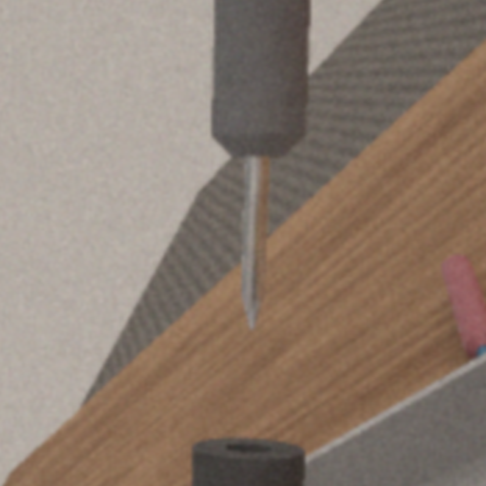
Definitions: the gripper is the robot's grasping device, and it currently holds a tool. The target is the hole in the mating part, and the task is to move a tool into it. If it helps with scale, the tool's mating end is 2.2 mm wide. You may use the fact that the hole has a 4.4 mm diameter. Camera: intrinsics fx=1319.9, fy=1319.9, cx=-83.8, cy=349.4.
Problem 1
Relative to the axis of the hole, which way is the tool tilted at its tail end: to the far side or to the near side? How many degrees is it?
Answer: 0°
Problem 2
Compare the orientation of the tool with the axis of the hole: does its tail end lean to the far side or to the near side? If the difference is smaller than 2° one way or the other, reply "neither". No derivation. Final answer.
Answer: neither
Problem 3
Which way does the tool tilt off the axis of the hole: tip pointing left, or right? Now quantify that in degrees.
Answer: 0°
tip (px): (252, 329)
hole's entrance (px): (248, 448)
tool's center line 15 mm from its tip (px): (257, 168)
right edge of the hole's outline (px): (272, 449)
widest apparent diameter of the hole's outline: 48 px
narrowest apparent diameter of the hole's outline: 9 px
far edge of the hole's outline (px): (248, 443)
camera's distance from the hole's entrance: 13.0 cm
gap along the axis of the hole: 11.4 mm
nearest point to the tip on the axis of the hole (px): (252, 329)
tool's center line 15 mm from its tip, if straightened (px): (257, 168)
